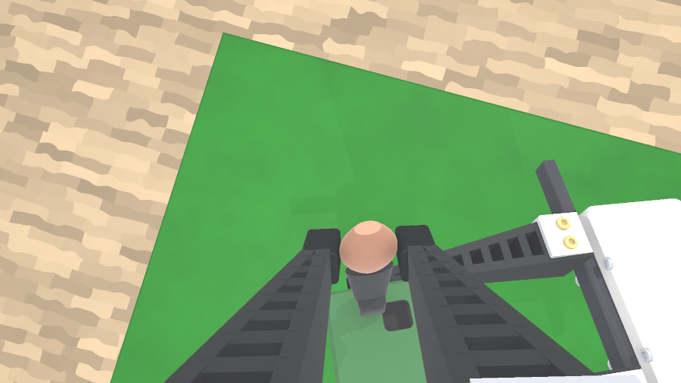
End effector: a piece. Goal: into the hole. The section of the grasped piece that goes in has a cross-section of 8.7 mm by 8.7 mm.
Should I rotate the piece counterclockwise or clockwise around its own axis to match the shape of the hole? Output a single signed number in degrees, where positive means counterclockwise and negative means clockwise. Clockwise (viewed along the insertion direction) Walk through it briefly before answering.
Across its tip, its midline runs from x=358, y=304 to x=383, y=300
Matched to the hole, that would run from x=358, y=304 to x=383, y=300
So it's rolled about 0°
Answer: 0
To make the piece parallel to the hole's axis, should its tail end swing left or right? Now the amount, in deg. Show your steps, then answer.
Tip at x=370, y=302
50 mm back along its center line: x=368, y=248
If it were straight, that would be at x=368, y=248
The difference has a component of 0.0 px right
At about 4.09 px/mm, that's 0.0 / 4.09 = 0.0 mm
Its tail end leans asin(0.0 / 50) = 0° that way
Answer: 0°
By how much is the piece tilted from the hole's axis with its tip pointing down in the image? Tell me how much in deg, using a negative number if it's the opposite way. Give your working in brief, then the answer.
Tip at x=370, y=302
50 mm back along its center line: x=368, y=248
If it were straight, that would be at x=368, y=248
The difference has a component of 0.0 px up in the image
At about 3.84 px/mm, that's 0.0 / 3.84 = 0.0 mm
Its tail end leans asin(0.0 / 50) = 0° that way
Answer: 0
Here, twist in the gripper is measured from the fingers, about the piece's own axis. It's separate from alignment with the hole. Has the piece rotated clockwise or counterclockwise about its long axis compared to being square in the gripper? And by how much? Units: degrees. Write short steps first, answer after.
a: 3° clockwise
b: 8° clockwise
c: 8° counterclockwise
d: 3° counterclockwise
Across its tip, its midline runs from x=358, y=304 to x=383, y=300
Square in the fingers, that would run from x=358, y=303 to x=383, y=302
So it's rolled about 8° counterclockwise
Answer: c
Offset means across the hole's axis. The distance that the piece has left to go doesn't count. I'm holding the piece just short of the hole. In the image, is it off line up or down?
up
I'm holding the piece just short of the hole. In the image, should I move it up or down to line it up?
down
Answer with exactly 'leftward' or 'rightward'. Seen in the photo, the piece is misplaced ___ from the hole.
leftward
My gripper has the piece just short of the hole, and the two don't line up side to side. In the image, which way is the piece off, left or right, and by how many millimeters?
Left, 8.5 mm
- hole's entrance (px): x=396, y=315
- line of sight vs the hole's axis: 14°
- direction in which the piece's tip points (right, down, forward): [0.06, 0.46, 0.89]
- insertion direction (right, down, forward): [0.06, 0.46, 0.89]
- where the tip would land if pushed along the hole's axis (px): x=370, y=304
